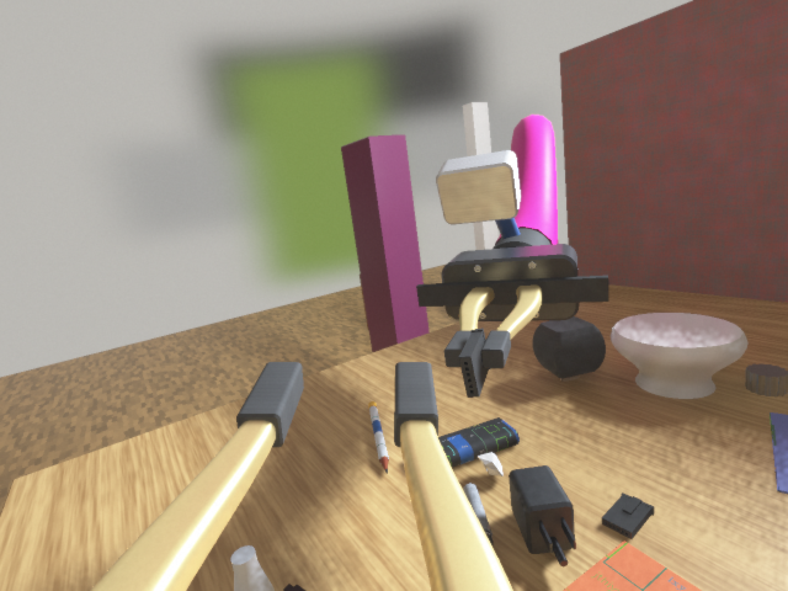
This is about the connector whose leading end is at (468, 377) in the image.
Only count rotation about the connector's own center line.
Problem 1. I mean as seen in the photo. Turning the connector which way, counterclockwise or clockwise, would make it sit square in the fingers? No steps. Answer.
Clockwise
